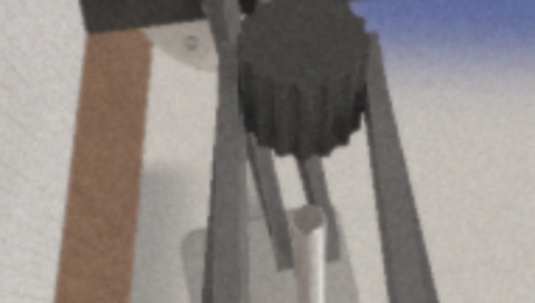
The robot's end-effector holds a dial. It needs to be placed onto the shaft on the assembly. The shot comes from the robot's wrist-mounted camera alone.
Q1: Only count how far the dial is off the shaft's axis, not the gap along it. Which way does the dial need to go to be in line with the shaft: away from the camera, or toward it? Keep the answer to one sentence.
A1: It needs to go toward the camera.
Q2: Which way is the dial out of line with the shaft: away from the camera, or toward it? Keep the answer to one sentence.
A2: It is out of line away from the camera.
